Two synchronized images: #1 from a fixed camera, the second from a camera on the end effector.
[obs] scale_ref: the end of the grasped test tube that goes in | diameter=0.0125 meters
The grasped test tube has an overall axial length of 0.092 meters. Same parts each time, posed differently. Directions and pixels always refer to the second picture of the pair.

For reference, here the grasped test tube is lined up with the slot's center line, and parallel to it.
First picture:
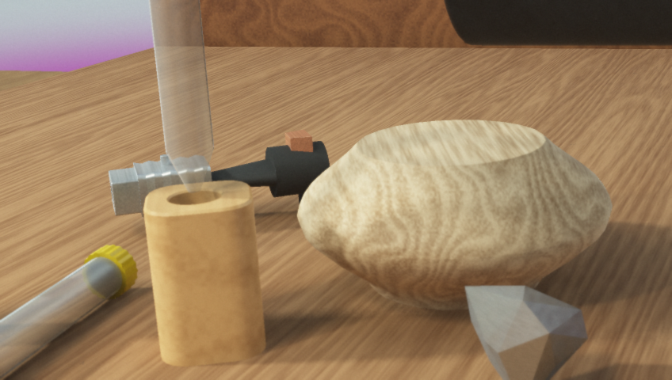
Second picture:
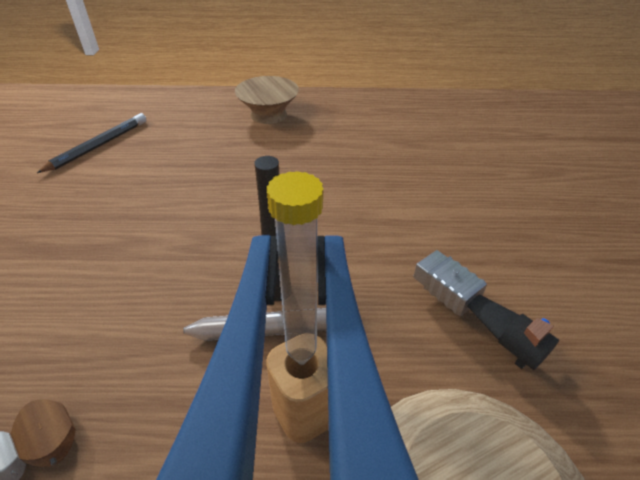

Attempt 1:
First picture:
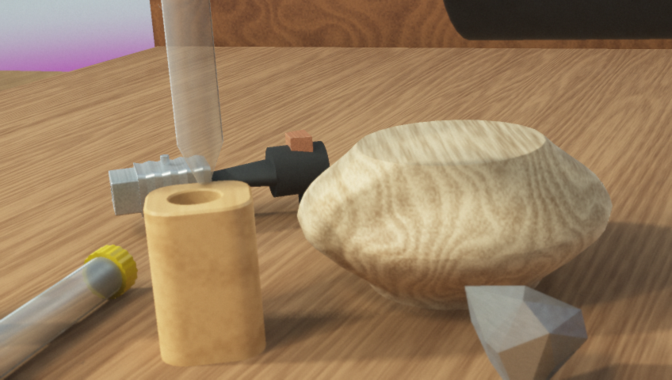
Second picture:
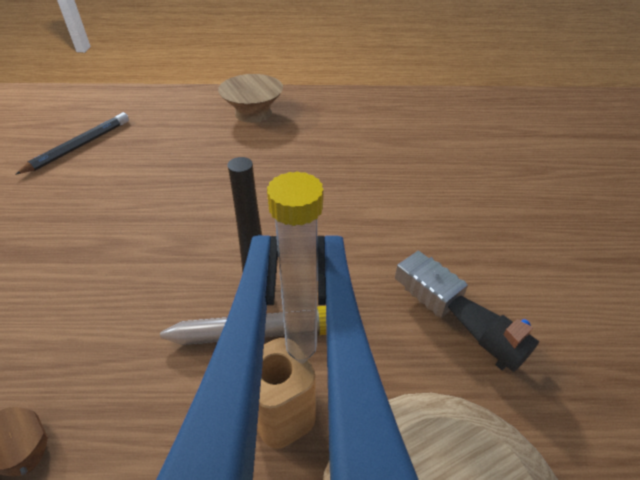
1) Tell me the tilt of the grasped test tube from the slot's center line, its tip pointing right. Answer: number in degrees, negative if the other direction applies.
0
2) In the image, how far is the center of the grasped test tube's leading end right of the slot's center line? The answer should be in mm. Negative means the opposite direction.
11.1
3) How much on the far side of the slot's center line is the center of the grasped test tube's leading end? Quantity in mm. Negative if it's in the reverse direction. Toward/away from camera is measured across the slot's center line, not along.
2.4

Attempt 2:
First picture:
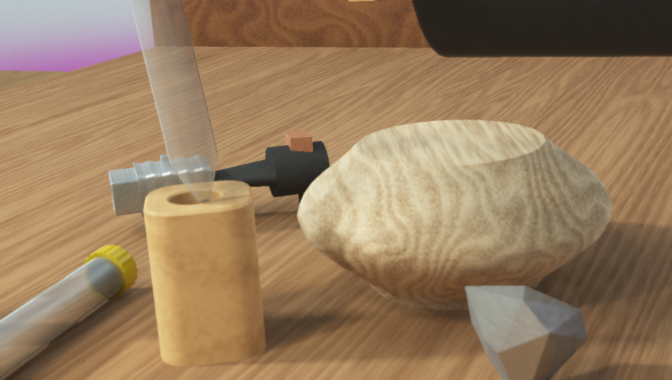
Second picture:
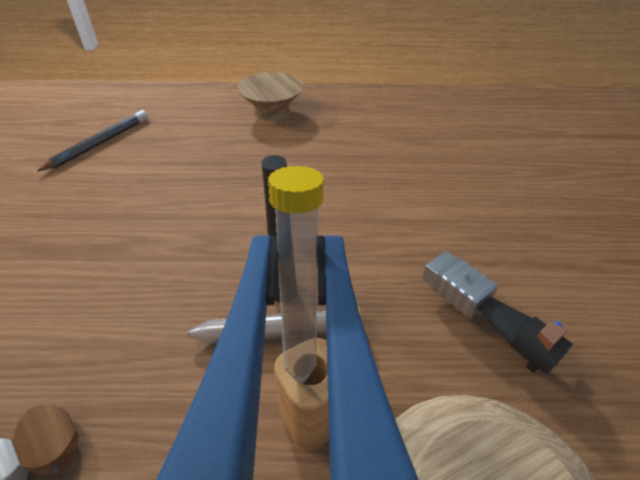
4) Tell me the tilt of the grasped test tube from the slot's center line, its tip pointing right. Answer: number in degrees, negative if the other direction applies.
-1
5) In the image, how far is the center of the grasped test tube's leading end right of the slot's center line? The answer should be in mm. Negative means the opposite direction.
-4.5
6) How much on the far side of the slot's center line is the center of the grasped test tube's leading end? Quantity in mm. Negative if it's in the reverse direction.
-5.3

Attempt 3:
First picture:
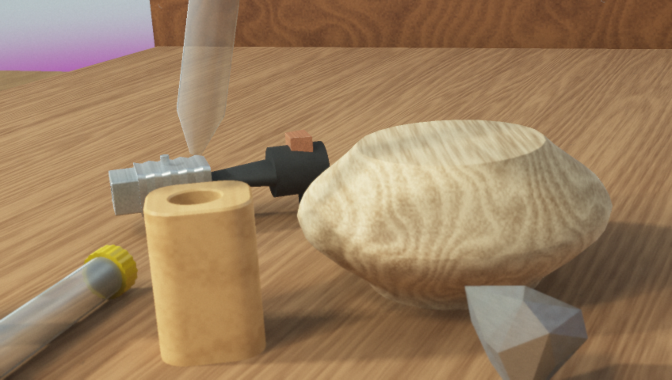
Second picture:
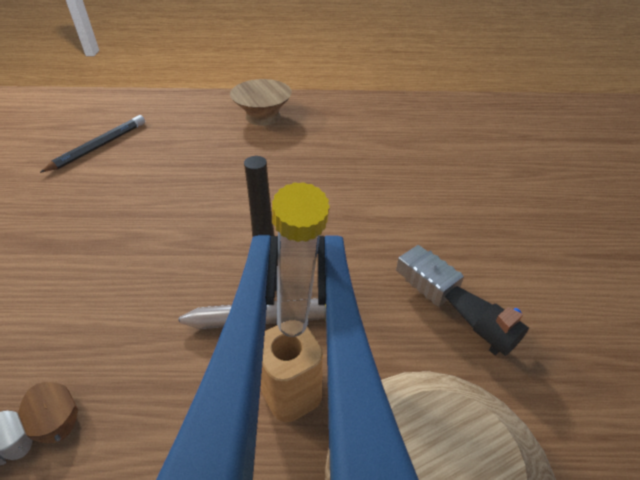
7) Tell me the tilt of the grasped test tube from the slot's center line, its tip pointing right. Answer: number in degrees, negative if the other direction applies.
-3
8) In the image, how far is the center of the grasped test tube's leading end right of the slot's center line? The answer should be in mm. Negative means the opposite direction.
2.7

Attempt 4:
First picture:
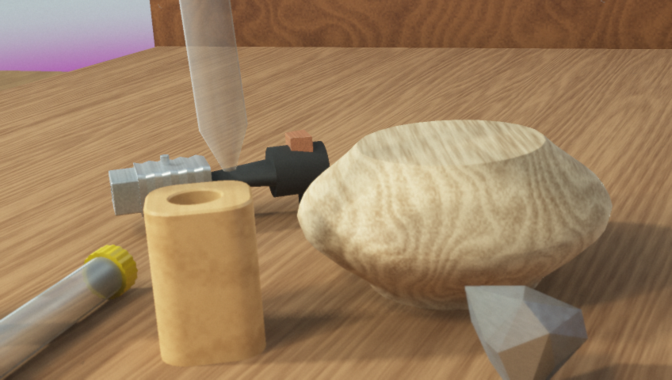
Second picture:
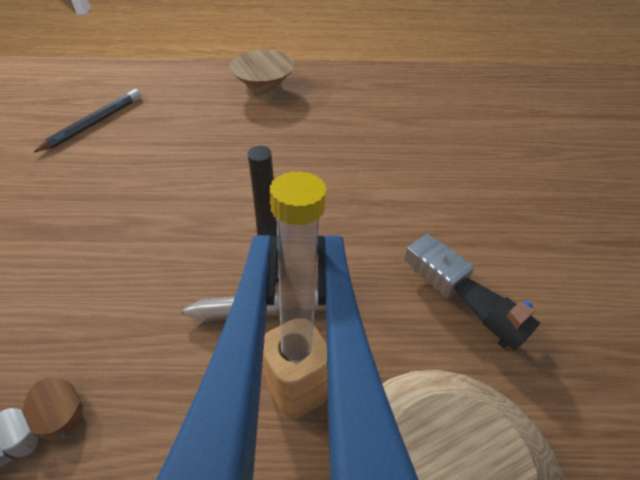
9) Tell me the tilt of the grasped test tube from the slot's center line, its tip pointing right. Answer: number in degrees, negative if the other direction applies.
-2
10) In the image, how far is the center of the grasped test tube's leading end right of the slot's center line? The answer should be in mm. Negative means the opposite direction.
0.6
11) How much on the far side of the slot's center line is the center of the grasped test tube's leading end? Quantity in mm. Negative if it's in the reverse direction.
-10.4

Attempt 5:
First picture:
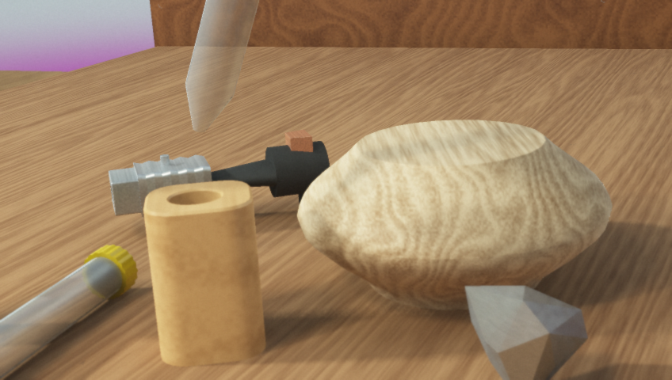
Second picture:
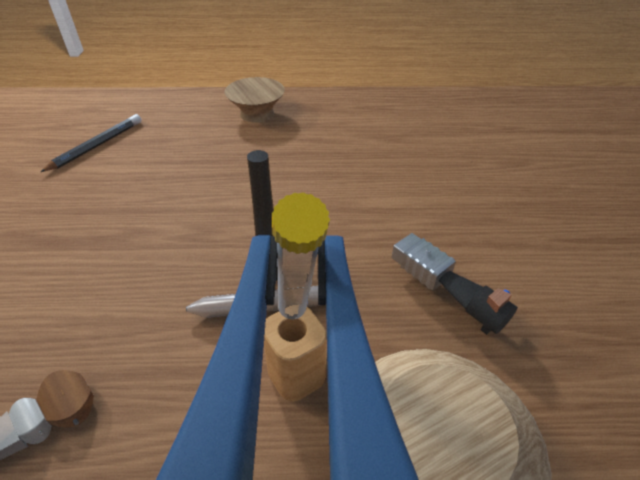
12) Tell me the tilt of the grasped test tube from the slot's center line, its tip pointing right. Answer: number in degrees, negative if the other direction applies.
-3
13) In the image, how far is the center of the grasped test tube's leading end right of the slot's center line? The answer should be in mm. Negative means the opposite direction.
0.0
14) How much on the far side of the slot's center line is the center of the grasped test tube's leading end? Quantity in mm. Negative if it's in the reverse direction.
-3.2
